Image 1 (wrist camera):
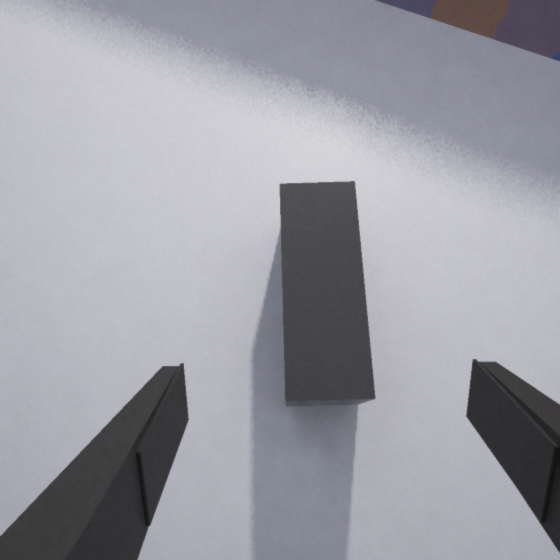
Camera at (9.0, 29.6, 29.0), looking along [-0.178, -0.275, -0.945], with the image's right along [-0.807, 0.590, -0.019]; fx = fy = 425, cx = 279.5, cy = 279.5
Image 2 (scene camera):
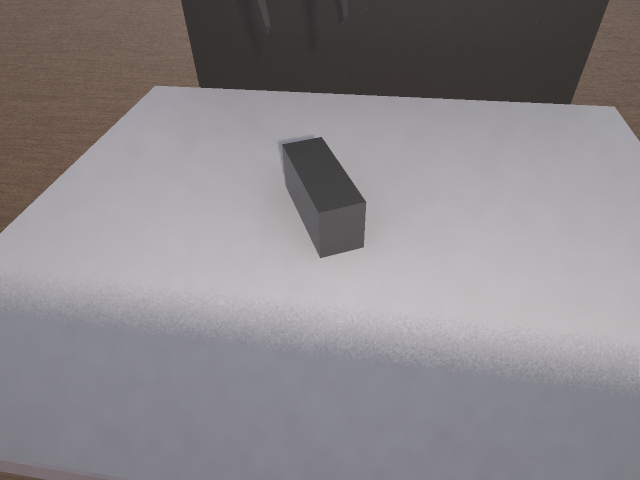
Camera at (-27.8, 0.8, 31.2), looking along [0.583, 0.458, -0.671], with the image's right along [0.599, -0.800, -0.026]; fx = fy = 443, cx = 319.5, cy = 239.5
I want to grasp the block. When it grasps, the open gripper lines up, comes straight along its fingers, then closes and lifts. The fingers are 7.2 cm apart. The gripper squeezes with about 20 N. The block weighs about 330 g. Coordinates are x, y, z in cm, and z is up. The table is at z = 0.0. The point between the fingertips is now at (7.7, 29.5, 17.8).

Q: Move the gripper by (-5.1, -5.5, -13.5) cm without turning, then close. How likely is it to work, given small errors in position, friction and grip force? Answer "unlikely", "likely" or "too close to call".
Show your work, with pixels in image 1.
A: Open fingertips: (260, 283) and (378, 281)
Their height above the table: 4.3 cm
Way in: clear.
The fingers overlap it by 2.4 cm from their tips.
Width at the pads: 4.6 cm
Once gripped, the pads press on it head-on.
Weight: about 330 g
Center of mass: (319, 296)
The pads can hold that.
Answer: likely
